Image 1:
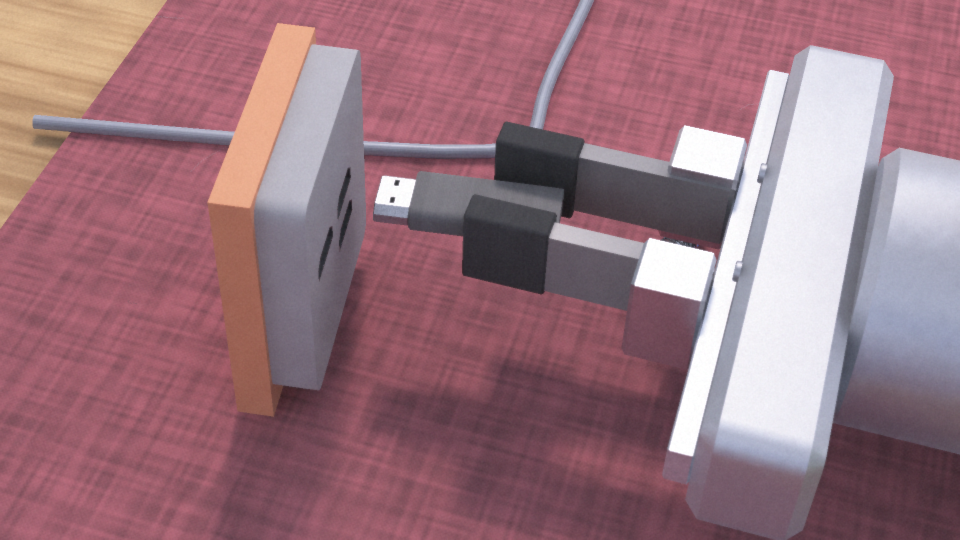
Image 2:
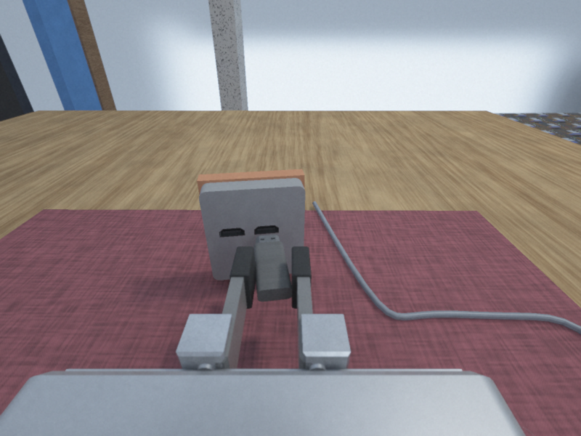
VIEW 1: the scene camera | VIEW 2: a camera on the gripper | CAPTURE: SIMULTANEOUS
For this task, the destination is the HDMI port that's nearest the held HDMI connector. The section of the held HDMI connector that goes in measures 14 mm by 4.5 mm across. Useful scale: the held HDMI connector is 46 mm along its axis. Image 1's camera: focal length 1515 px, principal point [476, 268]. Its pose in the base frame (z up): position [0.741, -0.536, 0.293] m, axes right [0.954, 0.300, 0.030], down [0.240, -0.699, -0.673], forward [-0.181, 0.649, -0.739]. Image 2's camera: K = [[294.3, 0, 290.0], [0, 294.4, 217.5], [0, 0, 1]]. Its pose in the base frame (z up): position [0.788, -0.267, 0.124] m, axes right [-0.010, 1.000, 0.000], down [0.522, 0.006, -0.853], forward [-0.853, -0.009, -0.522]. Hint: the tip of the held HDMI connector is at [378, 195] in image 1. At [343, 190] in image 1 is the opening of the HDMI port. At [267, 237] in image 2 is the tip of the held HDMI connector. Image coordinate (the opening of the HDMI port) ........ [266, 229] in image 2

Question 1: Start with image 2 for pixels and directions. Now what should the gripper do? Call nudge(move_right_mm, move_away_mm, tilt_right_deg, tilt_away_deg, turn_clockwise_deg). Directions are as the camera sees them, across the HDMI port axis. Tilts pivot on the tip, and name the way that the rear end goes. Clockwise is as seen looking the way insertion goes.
nudge(0.2, 0.0, 0, 0, 0)
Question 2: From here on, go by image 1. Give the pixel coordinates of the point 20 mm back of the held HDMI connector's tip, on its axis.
[456, 205]
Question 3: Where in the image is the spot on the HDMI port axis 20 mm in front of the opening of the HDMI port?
[421, 200]
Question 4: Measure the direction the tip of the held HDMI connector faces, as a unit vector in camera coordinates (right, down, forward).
[-0.99, -0.13, 0.08]
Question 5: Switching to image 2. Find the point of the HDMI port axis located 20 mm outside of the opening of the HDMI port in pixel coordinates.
[269, 249]
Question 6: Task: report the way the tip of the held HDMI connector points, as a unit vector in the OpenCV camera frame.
[-0.15, -0.51, 0.85]
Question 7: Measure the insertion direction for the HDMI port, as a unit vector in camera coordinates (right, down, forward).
[-0.14, -0.52, 0.84]
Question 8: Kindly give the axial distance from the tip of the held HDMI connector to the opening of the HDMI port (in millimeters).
8.9
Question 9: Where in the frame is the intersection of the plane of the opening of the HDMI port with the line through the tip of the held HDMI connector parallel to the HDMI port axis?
[266, 229]
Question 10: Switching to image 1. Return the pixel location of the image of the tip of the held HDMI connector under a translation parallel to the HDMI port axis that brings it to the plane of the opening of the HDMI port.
[343, 191]
